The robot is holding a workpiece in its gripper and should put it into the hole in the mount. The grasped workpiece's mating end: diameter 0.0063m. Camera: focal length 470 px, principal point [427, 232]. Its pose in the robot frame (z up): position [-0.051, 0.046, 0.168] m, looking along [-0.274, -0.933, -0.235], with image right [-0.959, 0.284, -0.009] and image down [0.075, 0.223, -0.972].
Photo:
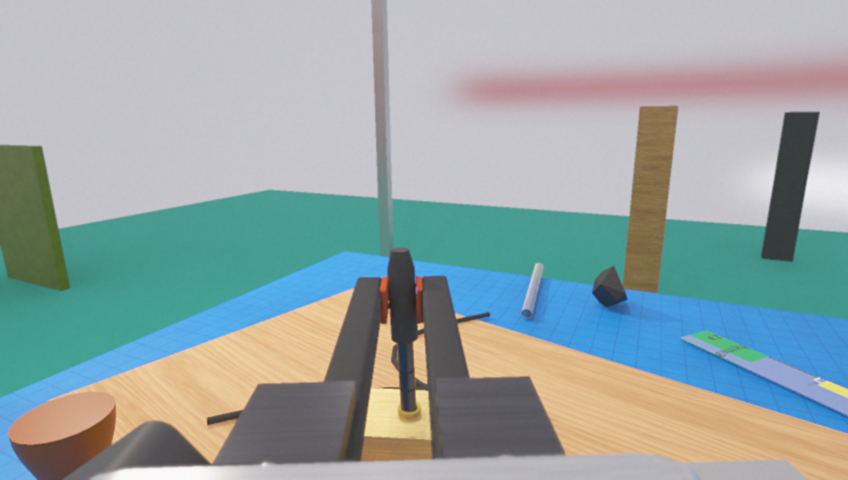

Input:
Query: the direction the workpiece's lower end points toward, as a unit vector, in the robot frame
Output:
[-0.03, 0.03, -1.00]
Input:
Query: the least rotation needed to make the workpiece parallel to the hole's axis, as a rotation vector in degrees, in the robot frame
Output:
[-2, -1, 0]
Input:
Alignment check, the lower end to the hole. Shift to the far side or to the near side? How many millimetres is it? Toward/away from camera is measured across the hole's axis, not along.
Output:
7.7 mm to the far side
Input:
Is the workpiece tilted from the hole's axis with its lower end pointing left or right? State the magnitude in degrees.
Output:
2° right
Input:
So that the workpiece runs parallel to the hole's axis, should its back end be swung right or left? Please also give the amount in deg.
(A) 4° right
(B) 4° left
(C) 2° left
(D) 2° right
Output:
D
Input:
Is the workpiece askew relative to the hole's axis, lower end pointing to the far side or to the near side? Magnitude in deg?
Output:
1° to the near side
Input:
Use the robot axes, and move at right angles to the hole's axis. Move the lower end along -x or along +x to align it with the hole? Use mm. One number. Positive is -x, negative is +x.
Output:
2.0
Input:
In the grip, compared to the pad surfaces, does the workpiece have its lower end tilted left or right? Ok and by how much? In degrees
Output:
2° right
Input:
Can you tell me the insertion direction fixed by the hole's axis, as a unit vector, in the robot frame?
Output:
[0.00, 0.00, -1.00]
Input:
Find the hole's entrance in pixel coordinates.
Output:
[409, 407]
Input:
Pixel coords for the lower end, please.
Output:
[408, 408]
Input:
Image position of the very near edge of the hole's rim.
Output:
[409, 412]
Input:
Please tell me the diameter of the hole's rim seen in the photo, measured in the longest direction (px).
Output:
17
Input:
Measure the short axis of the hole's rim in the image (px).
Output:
10
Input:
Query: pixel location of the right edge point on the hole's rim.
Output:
[417, 407]
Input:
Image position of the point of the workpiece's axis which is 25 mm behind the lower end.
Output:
[405, 350]
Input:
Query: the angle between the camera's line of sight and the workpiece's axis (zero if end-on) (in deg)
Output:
57
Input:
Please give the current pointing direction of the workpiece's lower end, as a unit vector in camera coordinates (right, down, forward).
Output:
[0.04, 0.98, 0.22]
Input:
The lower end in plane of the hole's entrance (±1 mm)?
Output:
no
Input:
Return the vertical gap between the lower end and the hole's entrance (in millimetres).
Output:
4.5
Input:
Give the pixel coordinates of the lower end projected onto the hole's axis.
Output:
[409, 397]
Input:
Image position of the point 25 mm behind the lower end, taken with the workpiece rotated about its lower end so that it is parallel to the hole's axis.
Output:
[407, 350]
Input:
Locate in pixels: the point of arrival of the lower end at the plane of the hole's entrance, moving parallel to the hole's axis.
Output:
[408, 419]
